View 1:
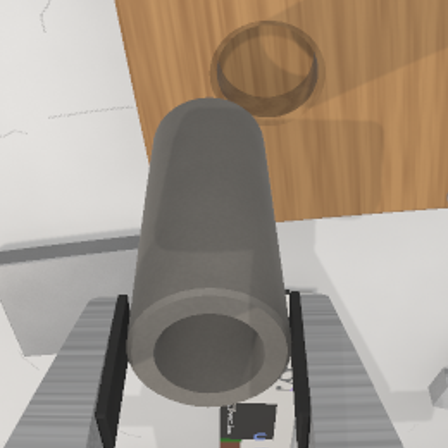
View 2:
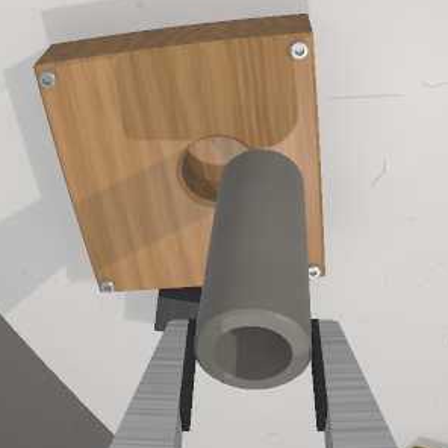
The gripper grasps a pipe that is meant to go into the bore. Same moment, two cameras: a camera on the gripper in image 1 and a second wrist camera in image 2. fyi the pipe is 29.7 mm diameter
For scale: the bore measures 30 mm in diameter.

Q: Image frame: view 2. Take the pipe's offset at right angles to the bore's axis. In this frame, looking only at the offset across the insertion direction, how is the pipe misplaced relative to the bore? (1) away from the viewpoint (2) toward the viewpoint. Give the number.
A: 2
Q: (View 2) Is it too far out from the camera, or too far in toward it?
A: Too far in toward the camera, 11.0 mm.
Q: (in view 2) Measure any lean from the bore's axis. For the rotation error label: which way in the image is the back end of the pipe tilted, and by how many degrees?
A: Left, 2°
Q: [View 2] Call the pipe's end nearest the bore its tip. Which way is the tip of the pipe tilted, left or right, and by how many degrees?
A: Right, 2 degrees
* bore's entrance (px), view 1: (267, 74)
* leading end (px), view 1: (208, 148)
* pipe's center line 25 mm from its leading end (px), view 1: (208, 197)
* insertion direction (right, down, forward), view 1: [-0.01, -0.66, 0.75]
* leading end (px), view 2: (261, 186)
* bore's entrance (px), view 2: (218, 173)
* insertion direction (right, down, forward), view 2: [0.00, -0.57, 0.82]
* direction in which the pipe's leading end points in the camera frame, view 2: [0.04, -0.57, 0.82]
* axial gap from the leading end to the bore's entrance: 26.5 mm
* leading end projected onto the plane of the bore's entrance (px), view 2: (260, 150)
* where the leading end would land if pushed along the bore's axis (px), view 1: (212, 107)
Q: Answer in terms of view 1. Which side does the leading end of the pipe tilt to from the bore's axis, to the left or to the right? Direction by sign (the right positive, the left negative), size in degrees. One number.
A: -2
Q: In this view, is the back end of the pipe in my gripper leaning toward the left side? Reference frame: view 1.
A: No
